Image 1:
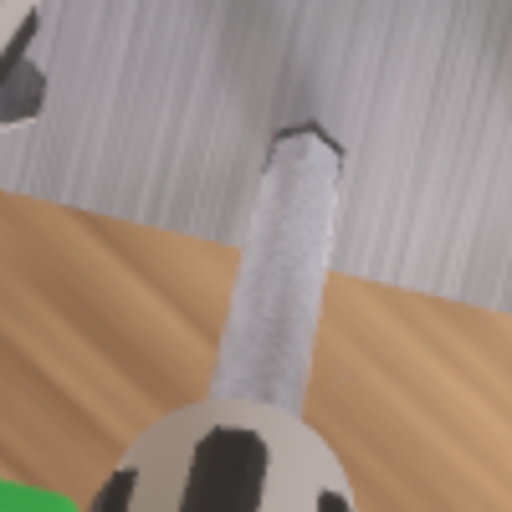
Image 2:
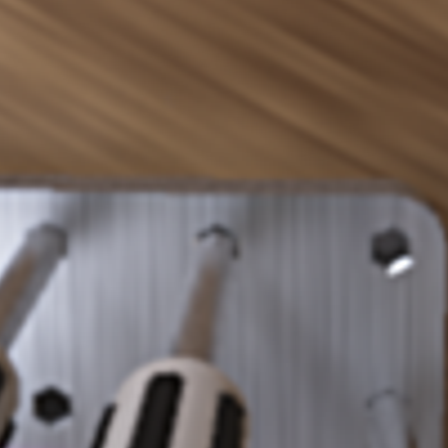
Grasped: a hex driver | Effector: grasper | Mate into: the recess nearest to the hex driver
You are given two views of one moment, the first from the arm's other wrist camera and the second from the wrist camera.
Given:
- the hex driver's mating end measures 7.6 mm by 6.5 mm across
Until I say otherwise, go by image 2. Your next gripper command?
It's lined up and straight, so guide it straight in.
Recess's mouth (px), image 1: (304, 162)
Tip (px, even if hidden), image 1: (303, 167)
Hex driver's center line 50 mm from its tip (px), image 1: (263, 357)
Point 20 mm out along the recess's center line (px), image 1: (291, 227)
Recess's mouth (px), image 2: (217, 248)
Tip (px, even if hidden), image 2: (216, 250)
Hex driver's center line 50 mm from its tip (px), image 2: (197, 344)
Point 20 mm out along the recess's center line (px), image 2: (210, 281)
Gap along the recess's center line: 1.6 mm
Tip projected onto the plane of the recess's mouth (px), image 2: (217, 248)
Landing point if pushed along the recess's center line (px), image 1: (304, 162)
